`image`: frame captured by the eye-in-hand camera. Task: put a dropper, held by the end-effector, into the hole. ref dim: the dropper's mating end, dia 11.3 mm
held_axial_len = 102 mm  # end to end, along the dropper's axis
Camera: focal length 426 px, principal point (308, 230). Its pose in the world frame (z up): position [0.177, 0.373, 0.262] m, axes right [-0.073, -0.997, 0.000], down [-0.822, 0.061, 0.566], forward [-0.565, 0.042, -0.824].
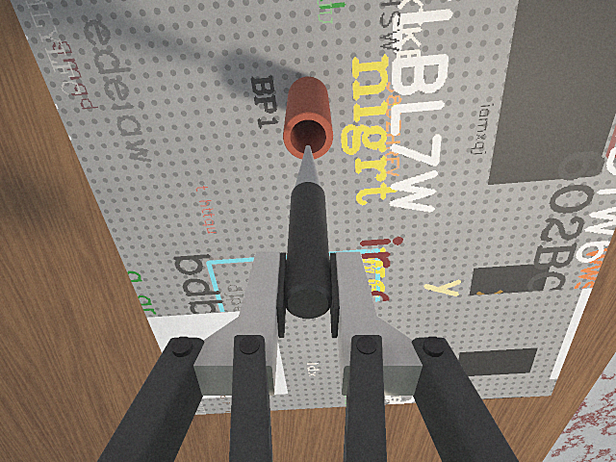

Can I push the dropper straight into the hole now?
Yes. It's lined up and straight, so guide it straight in.

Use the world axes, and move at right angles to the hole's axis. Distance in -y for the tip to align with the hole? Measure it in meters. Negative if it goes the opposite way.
0.0000

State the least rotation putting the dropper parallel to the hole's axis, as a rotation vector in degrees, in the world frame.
[0, 0, 0]

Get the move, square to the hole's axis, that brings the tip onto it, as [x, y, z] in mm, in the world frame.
[-1.1, 0.0, 0.0]

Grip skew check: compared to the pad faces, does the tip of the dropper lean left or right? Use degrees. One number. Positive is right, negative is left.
0
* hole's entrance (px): (308, 137)
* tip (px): (308, 147)
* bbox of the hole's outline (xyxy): [290, 119, 326, 153]
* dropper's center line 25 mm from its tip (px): (308, 171)
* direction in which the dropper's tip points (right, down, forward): [0.00, -0.56, 0.83]
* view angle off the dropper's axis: 23 degrees
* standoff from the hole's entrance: 0.0149 m
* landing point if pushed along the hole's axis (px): (308, 135)
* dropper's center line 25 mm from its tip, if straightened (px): (308, 171)
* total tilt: 0 degrees
